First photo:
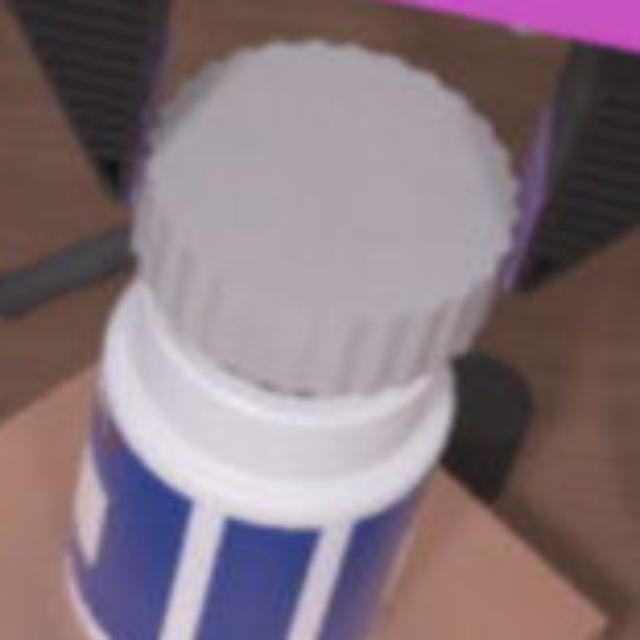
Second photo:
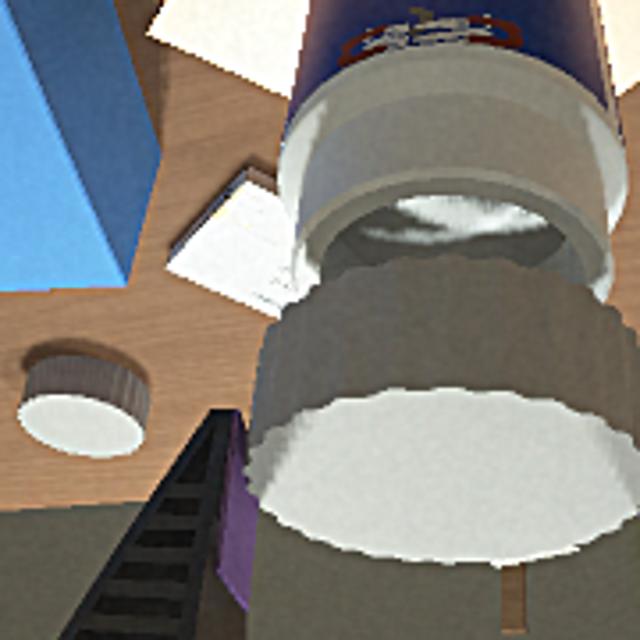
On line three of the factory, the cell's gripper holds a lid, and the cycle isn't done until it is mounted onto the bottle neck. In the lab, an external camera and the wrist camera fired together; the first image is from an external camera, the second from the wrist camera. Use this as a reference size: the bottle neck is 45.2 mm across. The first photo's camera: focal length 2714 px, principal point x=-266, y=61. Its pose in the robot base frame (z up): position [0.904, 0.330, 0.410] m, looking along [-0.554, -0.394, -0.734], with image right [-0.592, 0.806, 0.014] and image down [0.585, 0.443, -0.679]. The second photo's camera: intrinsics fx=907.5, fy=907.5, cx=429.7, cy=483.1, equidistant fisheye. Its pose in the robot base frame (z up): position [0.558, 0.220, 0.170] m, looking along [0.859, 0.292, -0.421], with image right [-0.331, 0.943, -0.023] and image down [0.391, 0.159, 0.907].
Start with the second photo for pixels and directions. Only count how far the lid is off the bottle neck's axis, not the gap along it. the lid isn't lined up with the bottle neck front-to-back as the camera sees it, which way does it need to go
forward, toward the camera
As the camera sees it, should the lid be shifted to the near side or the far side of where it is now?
the near side
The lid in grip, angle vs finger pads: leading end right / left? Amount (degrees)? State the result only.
0.1° right
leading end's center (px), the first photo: x=311, y=253
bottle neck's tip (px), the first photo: x=298, y=296
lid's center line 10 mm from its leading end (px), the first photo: x=323, y=208
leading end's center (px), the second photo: x=451, y=375
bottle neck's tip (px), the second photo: x=451, y=285
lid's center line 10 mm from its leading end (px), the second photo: x=449, y=442
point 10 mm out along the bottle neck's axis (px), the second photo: x=450, y=345
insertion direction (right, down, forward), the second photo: [0.02, -0.91, 0.42]
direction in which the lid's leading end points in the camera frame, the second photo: [0.03, -0.91, 0.42]
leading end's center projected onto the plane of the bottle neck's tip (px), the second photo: x=452, y=296
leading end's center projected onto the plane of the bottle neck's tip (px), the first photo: x=296, y=309
